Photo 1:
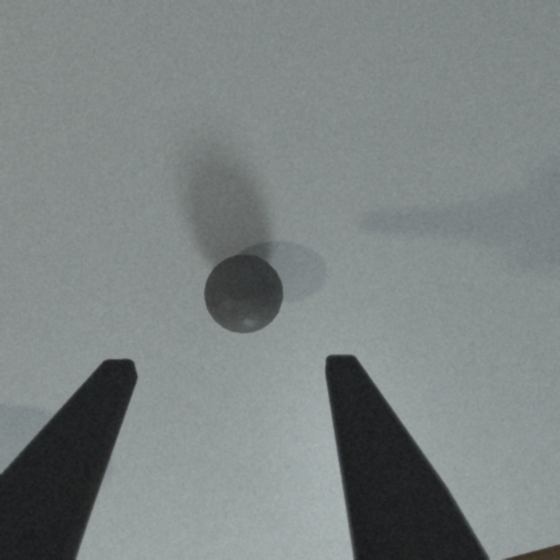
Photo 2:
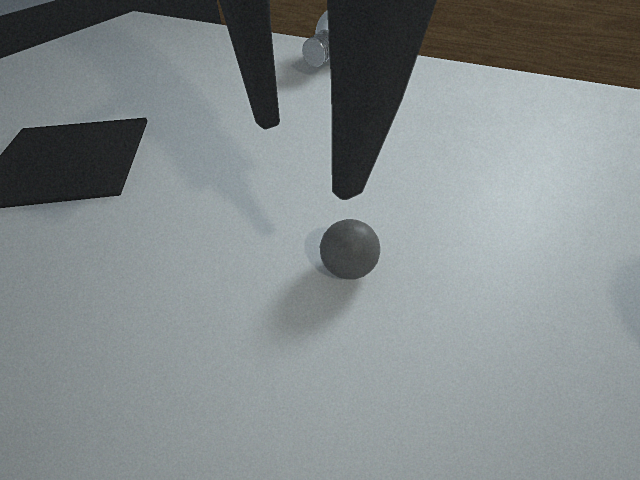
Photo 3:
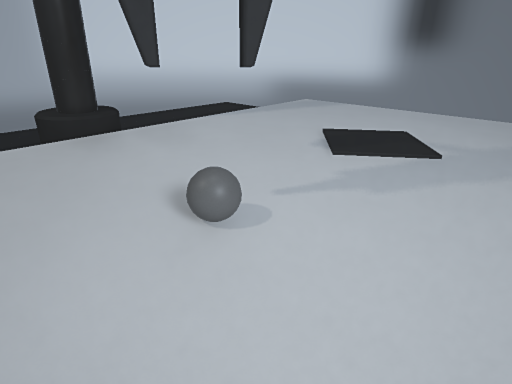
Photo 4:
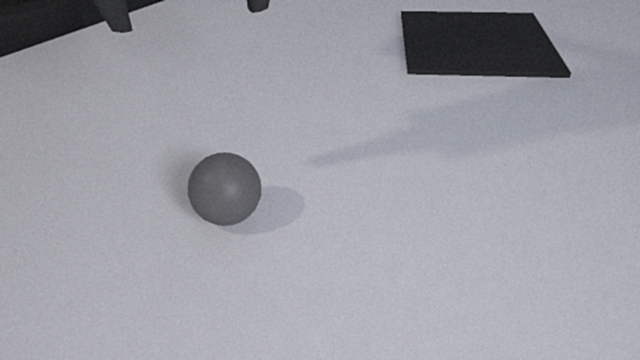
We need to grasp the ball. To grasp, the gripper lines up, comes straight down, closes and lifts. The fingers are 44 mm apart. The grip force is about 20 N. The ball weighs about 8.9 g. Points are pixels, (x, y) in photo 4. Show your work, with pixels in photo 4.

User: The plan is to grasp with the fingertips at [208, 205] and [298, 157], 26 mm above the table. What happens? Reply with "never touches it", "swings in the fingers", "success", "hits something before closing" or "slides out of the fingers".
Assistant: Way in: clear.
Between the pads: nothing. They close 1 mm to the side of it.
Answer: never touches it
